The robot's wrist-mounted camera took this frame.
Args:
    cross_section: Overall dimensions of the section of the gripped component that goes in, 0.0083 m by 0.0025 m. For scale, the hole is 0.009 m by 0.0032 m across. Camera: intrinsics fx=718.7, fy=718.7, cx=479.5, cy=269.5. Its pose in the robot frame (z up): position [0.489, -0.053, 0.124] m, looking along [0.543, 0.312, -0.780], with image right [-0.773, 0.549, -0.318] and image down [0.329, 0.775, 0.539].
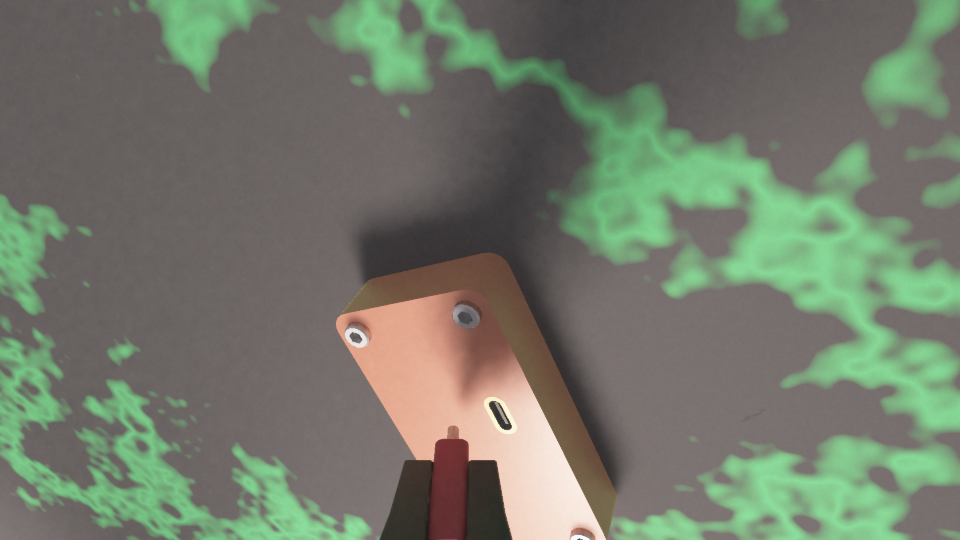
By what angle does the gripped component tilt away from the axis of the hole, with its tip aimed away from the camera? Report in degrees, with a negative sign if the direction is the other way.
+15
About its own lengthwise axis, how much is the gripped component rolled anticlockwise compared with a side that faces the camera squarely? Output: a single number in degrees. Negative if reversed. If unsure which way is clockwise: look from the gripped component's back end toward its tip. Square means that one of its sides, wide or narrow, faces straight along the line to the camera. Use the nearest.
+3
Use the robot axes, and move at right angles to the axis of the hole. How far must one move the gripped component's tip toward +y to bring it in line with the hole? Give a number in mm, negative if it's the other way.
+2.2
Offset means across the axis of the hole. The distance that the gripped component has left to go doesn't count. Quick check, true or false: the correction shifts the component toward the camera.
True
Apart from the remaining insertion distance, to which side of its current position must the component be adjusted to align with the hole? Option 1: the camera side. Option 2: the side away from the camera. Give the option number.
1
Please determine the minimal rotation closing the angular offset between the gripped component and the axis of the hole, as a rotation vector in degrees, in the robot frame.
[3, 21, 0]
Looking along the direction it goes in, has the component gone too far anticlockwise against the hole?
No
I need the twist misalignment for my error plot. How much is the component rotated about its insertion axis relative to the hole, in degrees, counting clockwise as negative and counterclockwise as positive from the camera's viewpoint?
-24°
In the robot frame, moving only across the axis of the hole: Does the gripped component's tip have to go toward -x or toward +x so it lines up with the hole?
-x
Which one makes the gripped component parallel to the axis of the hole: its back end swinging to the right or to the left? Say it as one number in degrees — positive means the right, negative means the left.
-15
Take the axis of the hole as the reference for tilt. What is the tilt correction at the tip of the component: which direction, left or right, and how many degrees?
Right, 15°
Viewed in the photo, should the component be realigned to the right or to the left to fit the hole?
Right
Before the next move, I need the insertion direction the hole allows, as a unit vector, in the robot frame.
[0.00, 0.00, -1.00]
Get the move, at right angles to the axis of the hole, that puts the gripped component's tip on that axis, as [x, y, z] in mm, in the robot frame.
[-9.1, 2.2, 0.0]
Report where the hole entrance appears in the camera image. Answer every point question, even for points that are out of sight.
(500, 415)
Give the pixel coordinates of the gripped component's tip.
(453, 439)
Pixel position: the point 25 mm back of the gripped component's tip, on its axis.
(449, 523)
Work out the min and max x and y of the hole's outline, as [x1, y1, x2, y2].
[488, 400, 512, 430]
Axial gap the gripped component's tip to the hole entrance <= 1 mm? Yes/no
no
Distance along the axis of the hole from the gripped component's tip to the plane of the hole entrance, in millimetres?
7.1 mm
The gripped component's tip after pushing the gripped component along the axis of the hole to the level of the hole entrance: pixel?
(464, 417)
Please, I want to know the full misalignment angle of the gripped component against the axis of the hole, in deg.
21°
